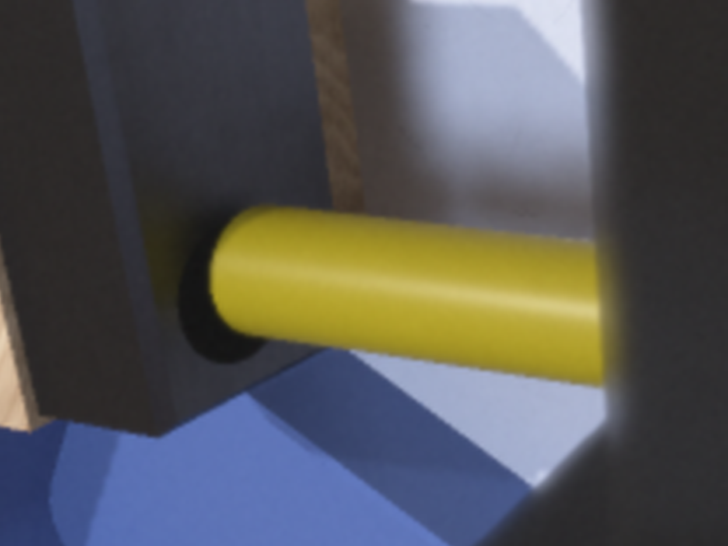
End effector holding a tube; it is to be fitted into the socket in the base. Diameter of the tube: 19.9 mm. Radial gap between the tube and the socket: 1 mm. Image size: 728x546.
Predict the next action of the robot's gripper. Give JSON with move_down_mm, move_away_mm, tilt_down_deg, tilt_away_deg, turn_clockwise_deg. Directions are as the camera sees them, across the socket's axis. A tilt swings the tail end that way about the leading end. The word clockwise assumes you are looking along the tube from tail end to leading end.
{"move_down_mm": 4.0, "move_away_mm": -0.8, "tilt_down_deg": 0, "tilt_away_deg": 0, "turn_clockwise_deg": 0}
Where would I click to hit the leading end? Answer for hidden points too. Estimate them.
(262, 269)
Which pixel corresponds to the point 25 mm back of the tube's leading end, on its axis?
(400, 288)
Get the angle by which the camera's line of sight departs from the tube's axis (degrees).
48
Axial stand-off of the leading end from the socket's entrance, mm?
3.4 mm
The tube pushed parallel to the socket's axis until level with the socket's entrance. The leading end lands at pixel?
(244, 267)
